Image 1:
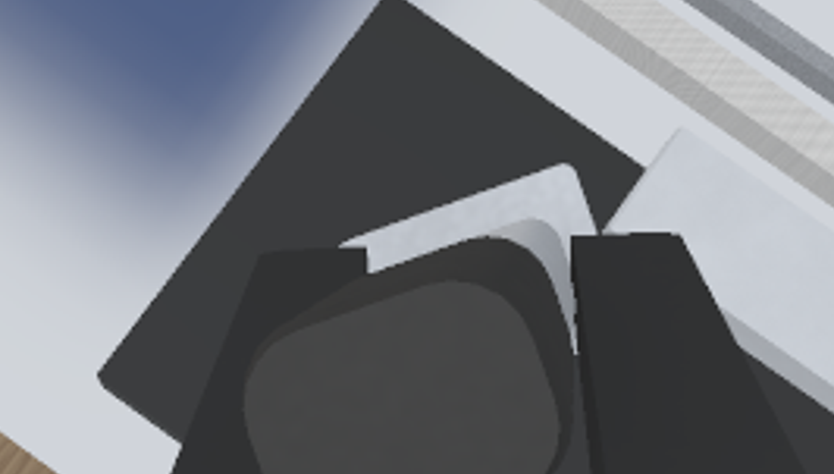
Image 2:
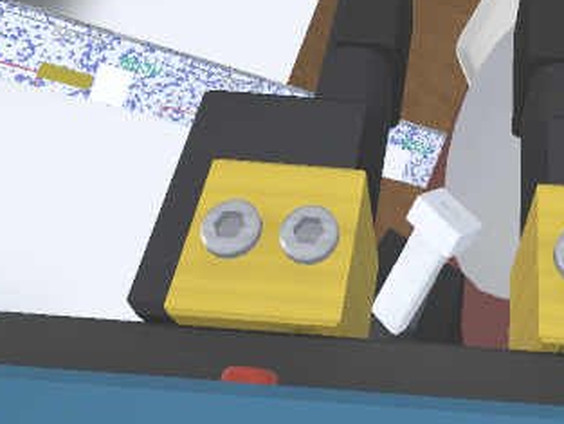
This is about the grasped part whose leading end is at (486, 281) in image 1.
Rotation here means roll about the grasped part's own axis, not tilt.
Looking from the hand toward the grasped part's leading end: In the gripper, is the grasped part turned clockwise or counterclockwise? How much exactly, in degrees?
Counterclockwise, 16.9°
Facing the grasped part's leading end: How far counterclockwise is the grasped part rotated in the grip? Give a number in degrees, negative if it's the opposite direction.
-16.9
